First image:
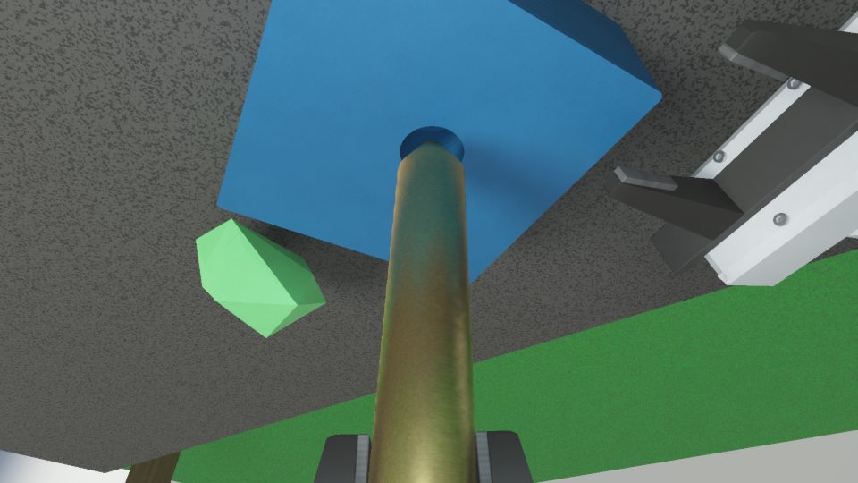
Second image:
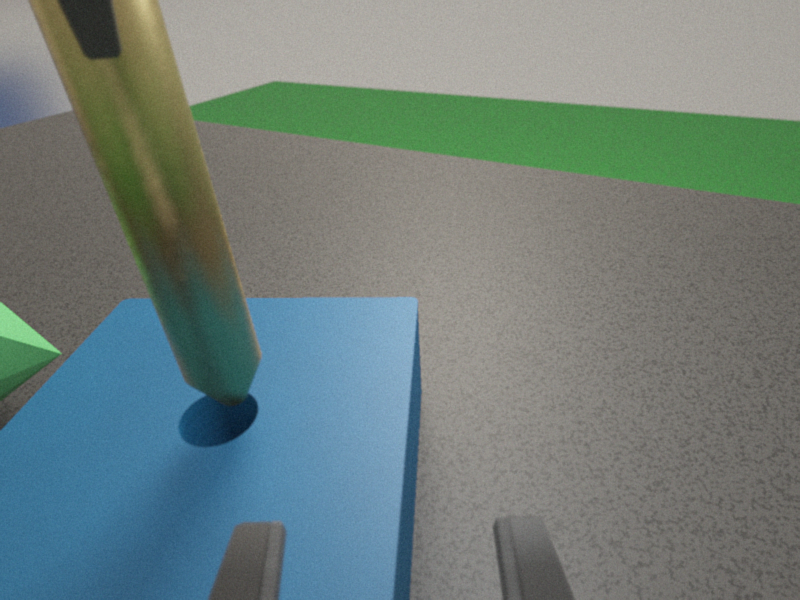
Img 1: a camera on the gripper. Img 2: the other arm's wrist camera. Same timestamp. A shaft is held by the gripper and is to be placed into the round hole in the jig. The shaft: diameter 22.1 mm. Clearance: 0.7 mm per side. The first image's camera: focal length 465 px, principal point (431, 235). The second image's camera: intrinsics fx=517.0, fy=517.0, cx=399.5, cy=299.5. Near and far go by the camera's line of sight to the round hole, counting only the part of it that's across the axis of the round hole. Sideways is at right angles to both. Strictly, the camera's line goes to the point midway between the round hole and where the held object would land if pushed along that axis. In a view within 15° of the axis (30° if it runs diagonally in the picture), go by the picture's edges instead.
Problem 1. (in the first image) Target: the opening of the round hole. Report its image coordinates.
(432, 153)
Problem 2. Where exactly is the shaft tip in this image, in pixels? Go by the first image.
(431, 149)
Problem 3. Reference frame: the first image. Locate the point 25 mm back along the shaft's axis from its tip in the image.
(430, 200)
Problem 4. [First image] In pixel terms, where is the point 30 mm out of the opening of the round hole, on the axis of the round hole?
(432, 212)
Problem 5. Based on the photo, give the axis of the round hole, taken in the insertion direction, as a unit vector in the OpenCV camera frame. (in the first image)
[-0.01, -0.75, 0.66]
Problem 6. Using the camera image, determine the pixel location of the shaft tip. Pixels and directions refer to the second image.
(234, 397)
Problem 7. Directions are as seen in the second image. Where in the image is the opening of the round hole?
(218, 416)
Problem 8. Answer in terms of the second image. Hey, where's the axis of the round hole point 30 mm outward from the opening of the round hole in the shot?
(191, 337)
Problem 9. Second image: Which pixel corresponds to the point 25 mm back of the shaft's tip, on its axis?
(211, 329)
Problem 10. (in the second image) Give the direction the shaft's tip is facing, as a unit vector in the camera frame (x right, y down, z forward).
[0.08, 0.84, 0.54]
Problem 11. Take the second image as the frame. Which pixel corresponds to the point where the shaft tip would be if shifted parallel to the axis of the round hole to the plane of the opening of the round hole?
(238, 409)
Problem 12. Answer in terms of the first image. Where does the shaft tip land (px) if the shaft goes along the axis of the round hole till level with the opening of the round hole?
(431, 140)
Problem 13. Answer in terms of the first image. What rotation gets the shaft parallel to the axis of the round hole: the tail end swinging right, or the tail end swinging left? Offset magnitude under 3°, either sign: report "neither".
neither
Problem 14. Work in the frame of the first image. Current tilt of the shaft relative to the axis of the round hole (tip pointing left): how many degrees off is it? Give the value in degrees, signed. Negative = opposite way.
-1
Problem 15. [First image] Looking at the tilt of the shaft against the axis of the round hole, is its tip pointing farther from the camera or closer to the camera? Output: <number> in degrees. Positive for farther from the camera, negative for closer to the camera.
-1
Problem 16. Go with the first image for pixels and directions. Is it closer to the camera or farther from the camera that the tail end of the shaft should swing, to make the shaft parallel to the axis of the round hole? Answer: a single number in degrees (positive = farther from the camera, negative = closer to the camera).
-1
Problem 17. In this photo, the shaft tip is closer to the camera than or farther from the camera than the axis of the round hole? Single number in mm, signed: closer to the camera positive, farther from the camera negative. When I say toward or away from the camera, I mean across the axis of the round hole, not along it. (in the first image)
5.9
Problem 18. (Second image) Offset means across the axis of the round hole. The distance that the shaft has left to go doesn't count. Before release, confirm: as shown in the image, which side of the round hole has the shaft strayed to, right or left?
Right
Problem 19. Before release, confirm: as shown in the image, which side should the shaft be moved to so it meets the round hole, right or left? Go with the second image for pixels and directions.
Left
